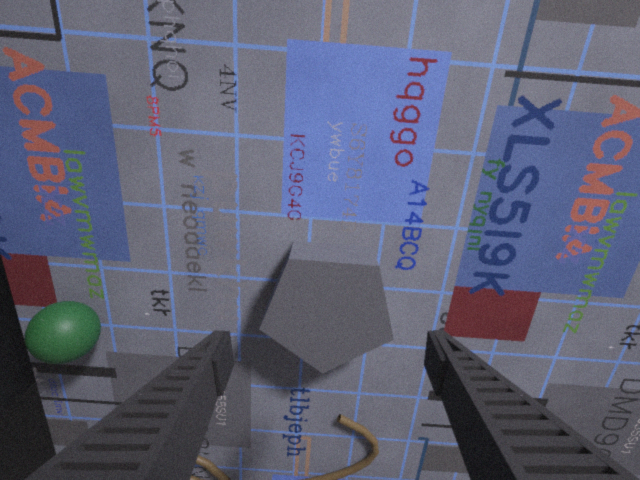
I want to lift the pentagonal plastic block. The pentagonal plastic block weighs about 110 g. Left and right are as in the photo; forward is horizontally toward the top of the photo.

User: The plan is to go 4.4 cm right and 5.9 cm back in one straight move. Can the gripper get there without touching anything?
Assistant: Yes.
